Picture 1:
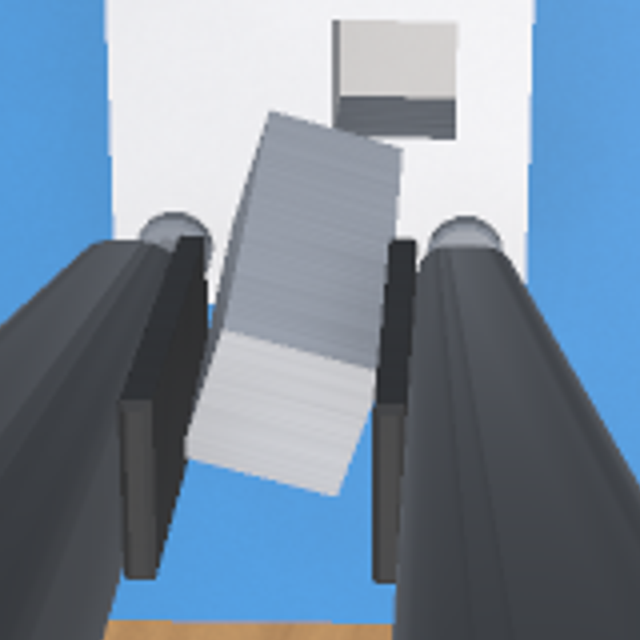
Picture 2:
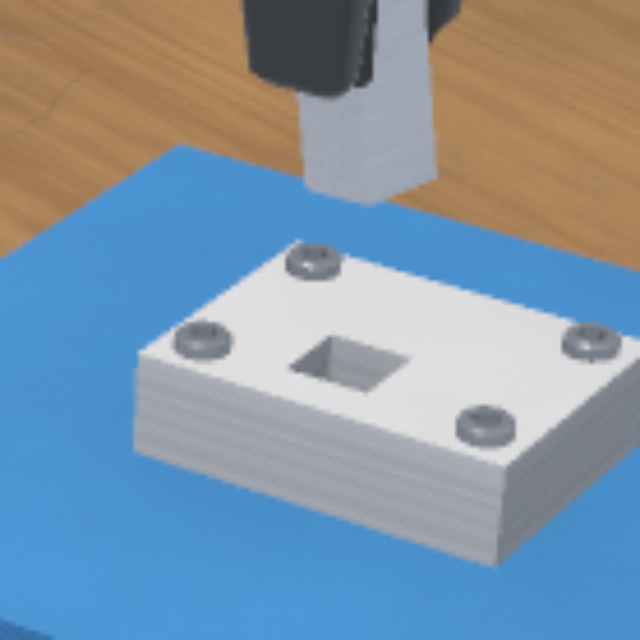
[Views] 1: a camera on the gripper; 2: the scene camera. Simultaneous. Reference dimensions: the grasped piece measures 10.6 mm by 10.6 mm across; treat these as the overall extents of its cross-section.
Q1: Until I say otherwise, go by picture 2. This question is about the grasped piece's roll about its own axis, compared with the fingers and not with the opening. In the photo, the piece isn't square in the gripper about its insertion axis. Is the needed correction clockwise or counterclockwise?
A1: Counterclockwise
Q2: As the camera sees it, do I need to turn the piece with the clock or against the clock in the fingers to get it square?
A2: against
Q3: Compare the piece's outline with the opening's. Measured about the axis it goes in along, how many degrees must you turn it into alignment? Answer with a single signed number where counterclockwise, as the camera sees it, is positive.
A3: +17 degrees
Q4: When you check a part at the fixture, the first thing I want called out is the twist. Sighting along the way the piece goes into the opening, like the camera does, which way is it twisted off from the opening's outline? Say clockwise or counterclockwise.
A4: clockwise
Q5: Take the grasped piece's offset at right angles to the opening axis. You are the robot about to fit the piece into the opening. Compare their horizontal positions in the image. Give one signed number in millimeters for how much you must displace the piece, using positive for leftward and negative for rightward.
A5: +1 mm
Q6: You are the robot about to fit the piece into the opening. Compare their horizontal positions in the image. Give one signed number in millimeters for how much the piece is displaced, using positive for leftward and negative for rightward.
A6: -1 mm
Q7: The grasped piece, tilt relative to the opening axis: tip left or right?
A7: right
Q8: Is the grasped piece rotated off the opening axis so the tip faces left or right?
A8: right
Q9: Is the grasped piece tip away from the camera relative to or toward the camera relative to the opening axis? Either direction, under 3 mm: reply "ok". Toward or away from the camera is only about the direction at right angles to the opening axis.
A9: away
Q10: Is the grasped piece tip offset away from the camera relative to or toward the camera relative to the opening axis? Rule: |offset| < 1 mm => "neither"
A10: away
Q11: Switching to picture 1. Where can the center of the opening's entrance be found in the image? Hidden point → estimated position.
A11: [394, 80]
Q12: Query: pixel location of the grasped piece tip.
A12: [317, 185]
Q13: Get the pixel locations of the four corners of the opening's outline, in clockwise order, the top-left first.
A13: [332, 19], [457, 22], [455, 139], [332, 137]
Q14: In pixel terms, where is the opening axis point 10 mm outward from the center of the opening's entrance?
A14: [389, 119]
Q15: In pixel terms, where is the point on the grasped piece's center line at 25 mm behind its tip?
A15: [285, 387]
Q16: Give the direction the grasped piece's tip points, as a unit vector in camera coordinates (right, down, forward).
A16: [0.00, -0.44, 0.90]
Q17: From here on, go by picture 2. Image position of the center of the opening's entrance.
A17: [349, 363]
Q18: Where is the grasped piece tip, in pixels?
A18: [371, 183]
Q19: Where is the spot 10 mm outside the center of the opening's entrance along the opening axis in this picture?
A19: [355, 285]
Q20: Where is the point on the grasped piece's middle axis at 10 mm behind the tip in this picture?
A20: [364, 99]
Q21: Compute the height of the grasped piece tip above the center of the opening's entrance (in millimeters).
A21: 20 mm
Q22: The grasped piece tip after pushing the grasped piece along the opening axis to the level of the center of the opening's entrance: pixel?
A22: [358, 342]
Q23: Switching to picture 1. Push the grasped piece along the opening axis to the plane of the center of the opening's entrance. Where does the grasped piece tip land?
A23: [334, 98]
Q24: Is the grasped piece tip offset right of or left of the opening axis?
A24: left
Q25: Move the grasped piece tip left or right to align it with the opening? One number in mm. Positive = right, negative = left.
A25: +5
